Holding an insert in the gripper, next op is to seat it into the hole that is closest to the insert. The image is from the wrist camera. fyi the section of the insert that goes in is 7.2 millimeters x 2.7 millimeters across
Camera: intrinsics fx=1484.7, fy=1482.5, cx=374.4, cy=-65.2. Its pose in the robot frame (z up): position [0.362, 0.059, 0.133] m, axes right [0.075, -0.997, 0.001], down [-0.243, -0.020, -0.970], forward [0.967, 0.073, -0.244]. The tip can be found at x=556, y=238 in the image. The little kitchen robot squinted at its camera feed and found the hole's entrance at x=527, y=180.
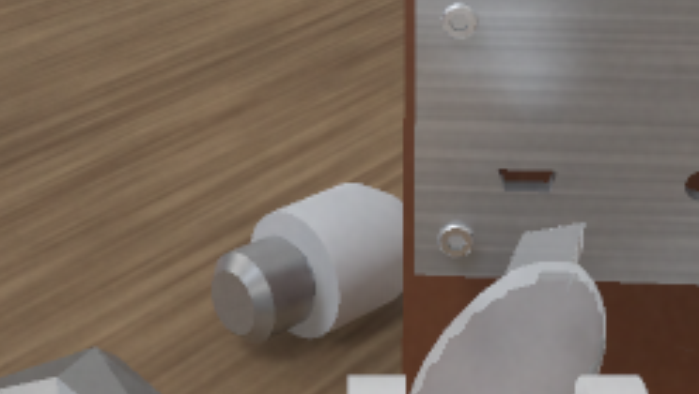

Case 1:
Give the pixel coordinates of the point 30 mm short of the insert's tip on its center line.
x=514, y=351

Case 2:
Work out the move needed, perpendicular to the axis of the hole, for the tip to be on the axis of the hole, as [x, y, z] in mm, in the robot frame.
[0.0, 2.7, -2.6]

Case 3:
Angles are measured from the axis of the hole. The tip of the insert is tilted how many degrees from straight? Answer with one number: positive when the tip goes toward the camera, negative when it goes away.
-6°

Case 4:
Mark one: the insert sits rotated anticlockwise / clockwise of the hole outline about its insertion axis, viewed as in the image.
anticlockwise

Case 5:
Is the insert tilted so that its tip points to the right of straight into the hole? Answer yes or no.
yes

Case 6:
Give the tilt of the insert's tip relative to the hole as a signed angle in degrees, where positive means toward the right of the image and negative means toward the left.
+10°

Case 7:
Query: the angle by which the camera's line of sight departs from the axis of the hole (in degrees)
23 degrees

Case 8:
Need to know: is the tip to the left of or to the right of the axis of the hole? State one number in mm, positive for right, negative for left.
+3.0

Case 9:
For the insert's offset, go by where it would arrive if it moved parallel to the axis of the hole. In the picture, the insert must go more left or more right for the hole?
More left

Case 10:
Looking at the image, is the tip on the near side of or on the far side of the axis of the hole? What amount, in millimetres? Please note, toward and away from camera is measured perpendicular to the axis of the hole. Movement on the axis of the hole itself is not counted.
Near side, 2.4 mm

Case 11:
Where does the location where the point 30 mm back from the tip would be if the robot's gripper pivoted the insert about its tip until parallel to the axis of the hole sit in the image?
x=570, y=379

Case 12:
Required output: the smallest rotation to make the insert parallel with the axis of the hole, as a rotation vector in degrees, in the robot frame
[0, -5, 10]

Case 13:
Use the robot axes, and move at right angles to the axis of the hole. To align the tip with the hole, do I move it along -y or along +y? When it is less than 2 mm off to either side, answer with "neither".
+y

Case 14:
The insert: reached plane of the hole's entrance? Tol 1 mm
No

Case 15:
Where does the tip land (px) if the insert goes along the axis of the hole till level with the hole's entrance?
x=549, y=162

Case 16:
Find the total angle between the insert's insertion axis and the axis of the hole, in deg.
11 degrees
